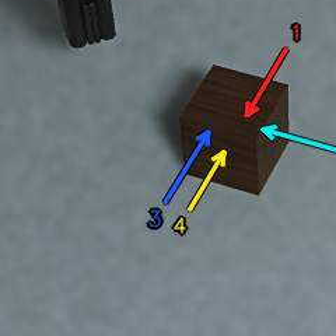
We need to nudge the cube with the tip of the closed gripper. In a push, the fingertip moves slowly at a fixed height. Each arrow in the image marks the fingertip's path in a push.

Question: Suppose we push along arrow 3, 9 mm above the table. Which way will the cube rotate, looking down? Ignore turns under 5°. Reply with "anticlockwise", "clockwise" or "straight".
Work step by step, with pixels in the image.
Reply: The push goes from (165, 202) to (208, 132).
In the image, it goes mostly up.
The center of mass is at (236, 129). Projected to the push's height, it's at (236, 136).
The push's line passes left of the center of mass.
Pushing up, left of the center of mass, turns it clockwise.
Answer: clockwise
